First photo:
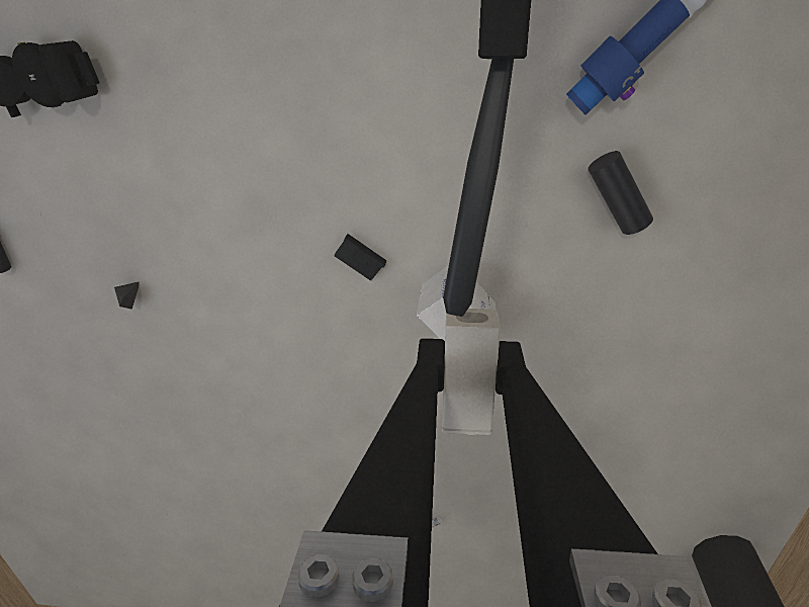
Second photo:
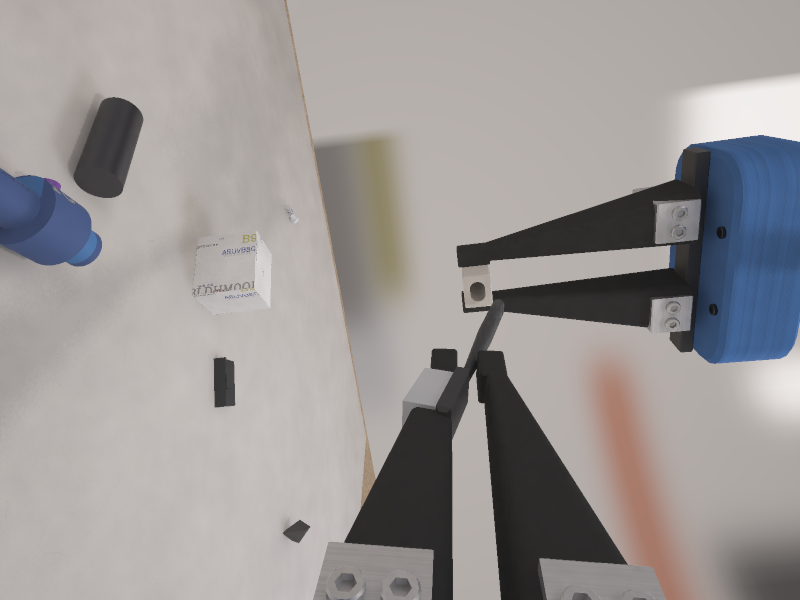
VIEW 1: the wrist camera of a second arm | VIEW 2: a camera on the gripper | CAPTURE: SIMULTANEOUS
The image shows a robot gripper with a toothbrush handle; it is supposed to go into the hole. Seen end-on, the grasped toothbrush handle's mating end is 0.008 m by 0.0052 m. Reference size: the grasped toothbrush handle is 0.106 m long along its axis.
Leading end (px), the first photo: (454, 314)
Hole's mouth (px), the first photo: (472, 317)
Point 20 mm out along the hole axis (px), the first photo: (475, 252)
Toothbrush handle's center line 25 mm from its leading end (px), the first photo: (472, 222)
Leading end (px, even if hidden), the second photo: (499, 305)
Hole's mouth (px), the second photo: (477, 291)
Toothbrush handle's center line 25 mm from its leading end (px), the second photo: (490, 323)
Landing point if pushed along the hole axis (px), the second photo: (498, 300)
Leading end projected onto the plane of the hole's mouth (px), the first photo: (454, 331)
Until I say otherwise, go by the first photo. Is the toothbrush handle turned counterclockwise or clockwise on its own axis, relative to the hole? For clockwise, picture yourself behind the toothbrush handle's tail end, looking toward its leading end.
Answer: Clockwise
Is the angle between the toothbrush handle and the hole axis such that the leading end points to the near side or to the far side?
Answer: Near side
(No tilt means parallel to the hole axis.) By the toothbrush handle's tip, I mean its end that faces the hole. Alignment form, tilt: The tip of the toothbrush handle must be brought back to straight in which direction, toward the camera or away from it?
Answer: The tip must be brought back 12° away from the camera.
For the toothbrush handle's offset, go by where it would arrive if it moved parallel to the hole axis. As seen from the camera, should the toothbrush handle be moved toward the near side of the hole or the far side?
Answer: far
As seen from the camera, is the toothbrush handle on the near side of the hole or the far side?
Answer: near
